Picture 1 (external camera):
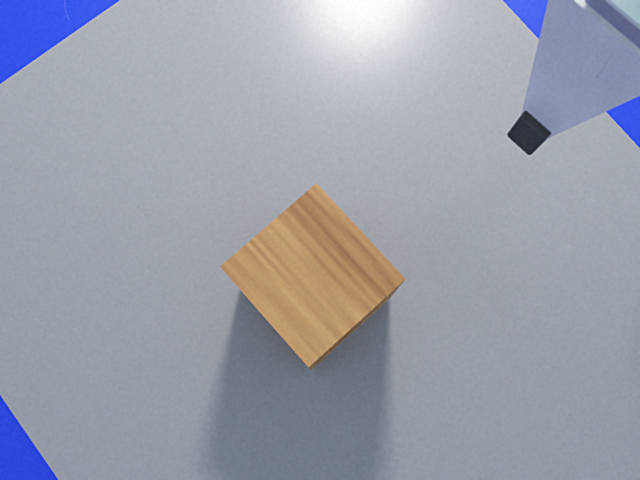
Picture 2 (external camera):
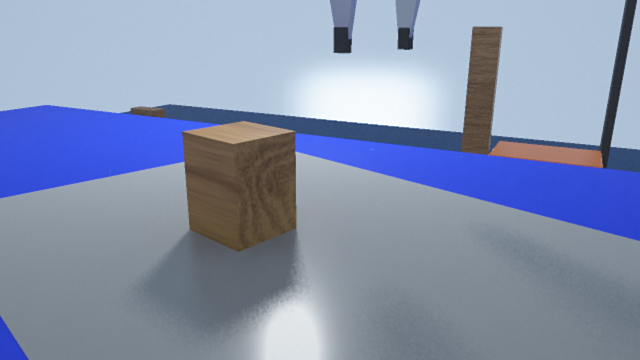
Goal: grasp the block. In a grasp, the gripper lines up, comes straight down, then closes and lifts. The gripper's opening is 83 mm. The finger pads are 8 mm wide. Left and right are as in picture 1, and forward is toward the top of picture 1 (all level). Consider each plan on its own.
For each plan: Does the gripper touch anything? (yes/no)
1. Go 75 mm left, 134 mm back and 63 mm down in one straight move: no
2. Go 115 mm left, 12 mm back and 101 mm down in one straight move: yes
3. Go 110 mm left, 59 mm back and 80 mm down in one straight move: yes
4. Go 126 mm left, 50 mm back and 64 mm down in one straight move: yes
